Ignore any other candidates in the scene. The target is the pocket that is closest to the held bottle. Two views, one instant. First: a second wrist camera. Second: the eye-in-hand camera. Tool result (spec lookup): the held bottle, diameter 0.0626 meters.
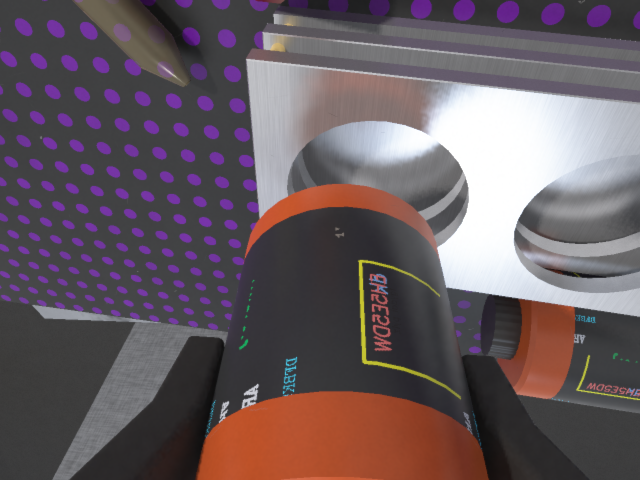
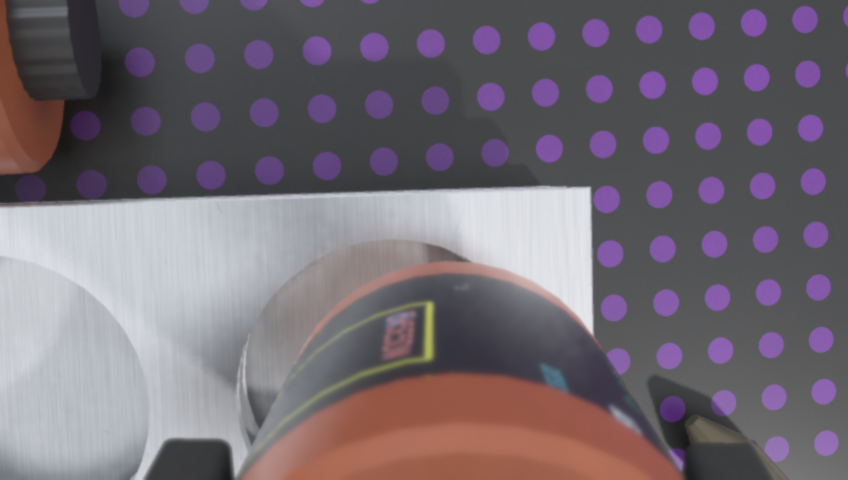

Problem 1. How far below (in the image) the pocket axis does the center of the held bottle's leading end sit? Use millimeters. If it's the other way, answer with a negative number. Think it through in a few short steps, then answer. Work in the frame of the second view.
Leading end at (450, 422), pocket at (392, 392)
Gap along the axis ≈ 30.9 mm
Pushed straight in, it lands at (429, 386)
Its miss has a component of 4.7 px up in the image
Scale that way ≈ 4.48 px/mm
Offset = 4.7 / 4.48 = 1.0 mm
Final answer: -1.0

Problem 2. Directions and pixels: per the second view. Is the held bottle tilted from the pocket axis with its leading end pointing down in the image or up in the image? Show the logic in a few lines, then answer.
Leading end at (450, 422)
20 mm back along its center line: (453, 464)
If it were straight, that would be at (469, 452)
The difference has a component of 11.5 px down in the image
At about 5.87 px/mm, that's 11.5 / 5.87 = 2.0 mm
Its tail end leans asin(2.0 / 20) = 6° that way, so its leading end points up in the image
Final answer: up

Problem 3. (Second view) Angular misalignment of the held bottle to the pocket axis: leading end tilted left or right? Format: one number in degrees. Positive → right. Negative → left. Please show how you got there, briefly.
Leading end at (450, 422)
20 mm back along its center line: (453, 464)
If it were straight, that would be at (469, 452)
The difference has a component of 15.7 px left
At about 5.89 px/mm, that's 15.7 / 5.89 = 2.7 mm
Its tail end leans asin(2.7 / 20) = 8° that way, so its leading end points right
Final answer: 8
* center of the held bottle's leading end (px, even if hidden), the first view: (341, 258)
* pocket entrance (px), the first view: (375, 200)
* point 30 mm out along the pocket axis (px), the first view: (366, 258)
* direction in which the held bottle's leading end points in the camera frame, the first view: [0.03, -0.65, 0.76]
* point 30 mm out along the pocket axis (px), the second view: (407, 427)
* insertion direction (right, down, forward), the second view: [-0.12, -0.06, 0.99]
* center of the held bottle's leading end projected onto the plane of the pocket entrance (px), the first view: (353, 198)
